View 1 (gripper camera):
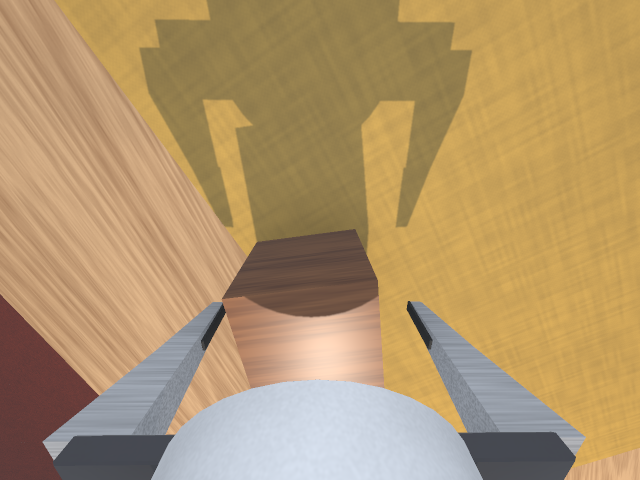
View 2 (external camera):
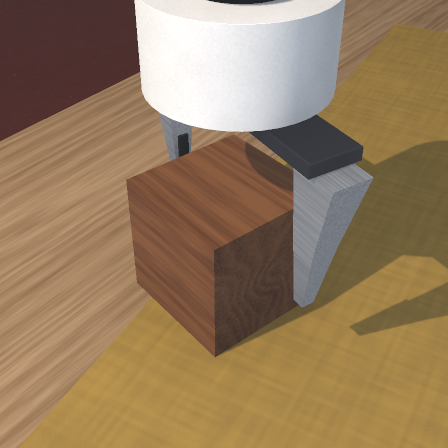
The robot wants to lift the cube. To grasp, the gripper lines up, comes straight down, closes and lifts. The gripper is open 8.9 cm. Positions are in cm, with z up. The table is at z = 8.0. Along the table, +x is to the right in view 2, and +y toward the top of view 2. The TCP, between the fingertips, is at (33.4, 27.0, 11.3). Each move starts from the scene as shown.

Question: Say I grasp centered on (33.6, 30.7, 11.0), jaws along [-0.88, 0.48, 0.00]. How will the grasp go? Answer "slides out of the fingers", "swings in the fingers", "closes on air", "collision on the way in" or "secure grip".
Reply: slides out of the fingers

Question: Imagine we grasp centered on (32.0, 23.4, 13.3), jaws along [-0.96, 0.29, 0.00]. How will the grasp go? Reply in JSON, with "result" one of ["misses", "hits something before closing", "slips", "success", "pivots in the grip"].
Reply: {"result": "slips"}

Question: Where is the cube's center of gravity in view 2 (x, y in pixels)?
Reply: (224, 240)

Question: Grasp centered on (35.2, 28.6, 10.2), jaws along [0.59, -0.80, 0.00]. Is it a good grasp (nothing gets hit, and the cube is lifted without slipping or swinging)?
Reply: Yes.

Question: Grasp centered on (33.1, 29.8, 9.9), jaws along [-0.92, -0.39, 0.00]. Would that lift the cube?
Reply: No.

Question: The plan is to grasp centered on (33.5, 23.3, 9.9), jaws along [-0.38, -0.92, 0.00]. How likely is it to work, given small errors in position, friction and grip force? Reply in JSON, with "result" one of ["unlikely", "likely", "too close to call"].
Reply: {"result": "unlikely"}

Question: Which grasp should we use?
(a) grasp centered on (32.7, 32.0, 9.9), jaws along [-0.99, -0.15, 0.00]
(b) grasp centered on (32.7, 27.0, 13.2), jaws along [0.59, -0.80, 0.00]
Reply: (b)

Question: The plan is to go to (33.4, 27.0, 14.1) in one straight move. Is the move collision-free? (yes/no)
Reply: yes

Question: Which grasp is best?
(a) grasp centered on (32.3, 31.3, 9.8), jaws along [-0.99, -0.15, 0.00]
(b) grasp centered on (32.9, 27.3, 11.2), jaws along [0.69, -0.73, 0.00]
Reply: (b)

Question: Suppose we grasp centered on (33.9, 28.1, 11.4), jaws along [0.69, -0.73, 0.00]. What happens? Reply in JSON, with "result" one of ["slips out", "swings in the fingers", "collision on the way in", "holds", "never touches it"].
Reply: {"result": "holds"}

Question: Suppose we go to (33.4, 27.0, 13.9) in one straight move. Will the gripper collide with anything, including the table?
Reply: No.

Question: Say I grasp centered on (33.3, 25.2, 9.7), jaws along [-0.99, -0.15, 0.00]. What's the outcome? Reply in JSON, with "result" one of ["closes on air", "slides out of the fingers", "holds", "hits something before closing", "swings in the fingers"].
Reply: {"result": "slides out of the fingers"}
